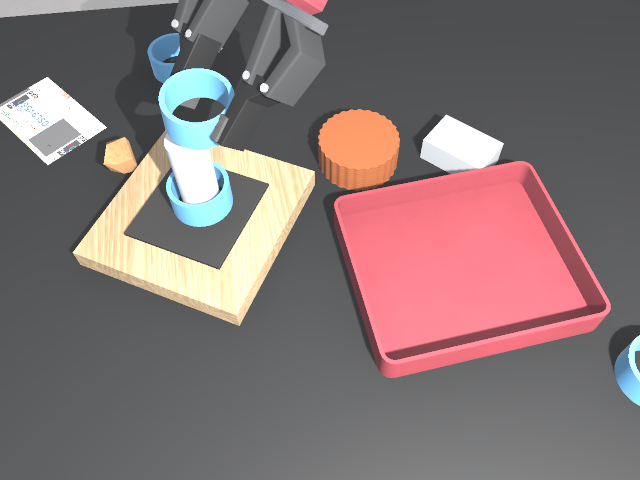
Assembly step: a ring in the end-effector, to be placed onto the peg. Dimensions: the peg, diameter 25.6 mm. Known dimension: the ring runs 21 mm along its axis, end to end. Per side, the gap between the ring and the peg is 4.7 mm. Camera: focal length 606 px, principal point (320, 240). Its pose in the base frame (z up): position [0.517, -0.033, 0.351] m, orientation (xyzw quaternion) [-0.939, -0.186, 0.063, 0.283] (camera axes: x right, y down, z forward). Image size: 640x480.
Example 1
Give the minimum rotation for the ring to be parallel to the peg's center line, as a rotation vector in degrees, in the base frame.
[-4, -7, 0]

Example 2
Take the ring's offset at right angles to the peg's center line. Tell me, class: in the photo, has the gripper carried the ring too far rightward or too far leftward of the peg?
It has carried it too far rightward.

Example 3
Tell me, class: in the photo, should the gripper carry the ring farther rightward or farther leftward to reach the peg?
It should carry it farther leftward.

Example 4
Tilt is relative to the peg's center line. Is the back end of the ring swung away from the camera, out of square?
No

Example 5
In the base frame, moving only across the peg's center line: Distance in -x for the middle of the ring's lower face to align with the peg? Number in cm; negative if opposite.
1.14

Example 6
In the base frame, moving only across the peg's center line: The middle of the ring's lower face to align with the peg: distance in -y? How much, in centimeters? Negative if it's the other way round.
0.45

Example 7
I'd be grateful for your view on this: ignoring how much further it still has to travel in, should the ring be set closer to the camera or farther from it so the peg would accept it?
farther

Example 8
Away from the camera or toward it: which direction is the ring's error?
Toward the camera.

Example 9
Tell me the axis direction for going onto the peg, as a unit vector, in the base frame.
[0.00, 0.00, -1.00]

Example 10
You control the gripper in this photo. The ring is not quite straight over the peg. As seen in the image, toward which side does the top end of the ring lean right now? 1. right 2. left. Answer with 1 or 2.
1

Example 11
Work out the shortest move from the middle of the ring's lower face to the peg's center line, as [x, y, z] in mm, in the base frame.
[-11.4, -4.5, 0.0]
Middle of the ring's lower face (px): (200, 121)
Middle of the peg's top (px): (185, 139)
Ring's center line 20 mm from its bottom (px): (197, 98)
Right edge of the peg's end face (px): (206, 134)
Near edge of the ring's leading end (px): (208, 149)
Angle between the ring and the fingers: 48°
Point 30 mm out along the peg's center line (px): (174, 102)
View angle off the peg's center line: 45°
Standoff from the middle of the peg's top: 1.58 cm
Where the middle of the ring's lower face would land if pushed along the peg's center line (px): (205, 139)
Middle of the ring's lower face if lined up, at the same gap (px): (179, 120)
